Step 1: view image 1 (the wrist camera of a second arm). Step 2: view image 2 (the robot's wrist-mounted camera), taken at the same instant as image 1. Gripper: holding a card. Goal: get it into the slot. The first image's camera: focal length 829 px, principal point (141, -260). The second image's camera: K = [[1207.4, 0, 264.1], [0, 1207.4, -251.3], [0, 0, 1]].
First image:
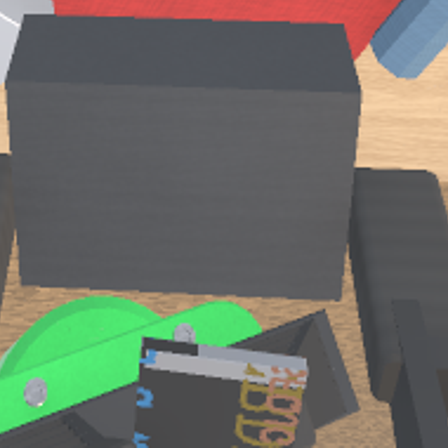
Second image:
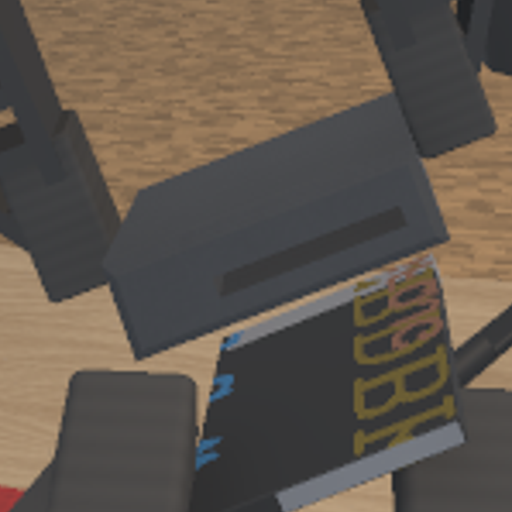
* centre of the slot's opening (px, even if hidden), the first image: (209, 254)
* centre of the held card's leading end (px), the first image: (223, 353)
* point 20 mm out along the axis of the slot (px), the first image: (207, 356)
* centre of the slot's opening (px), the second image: (309, 251)
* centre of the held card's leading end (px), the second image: (330, 304)
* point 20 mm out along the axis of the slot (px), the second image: (309, 315)
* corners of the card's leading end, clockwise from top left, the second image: (222, 337), (431, 251), (439, 270), (230, 355)
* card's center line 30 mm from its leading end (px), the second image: (324, 471)
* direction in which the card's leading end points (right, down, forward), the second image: [0.07, 0.01, 1.00]
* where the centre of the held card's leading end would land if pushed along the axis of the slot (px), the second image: (327, 244)
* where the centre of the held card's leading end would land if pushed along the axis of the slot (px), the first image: (227, 255)
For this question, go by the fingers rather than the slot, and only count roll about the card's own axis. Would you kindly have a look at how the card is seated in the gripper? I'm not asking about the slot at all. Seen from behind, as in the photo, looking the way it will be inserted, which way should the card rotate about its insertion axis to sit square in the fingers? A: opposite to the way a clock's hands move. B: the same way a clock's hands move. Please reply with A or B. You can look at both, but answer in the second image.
B
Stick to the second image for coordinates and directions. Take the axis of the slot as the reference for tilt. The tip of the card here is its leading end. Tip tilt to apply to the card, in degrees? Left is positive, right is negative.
+2°
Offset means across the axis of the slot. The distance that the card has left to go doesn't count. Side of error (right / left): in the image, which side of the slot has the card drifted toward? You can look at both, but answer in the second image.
Right
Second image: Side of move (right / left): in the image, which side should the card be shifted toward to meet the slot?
Left
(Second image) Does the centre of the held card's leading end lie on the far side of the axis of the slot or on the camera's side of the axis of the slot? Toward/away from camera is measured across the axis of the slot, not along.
camera's side
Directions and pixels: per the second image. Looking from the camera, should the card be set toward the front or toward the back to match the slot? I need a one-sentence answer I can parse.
It should be set toward the back.
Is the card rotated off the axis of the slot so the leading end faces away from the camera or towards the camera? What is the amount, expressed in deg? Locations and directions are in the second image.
towards, 4 degrees
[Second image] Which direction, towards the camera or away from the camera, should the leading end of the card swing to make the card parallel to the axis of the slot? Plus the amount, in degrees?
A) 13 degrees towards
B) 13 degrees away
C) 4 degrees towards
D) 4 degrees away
D
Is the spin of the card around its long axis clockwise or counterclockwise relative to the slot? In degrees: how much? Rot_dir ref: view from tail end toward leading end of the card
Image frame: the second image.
counterclockwise, 2 degrees
